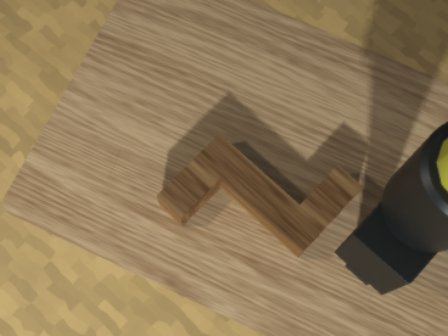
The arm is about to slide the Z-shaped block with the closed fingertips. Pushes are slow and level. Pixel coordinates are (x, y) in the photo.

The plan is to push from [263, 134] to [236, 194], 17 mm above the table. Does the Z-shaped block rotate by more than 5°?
Yes
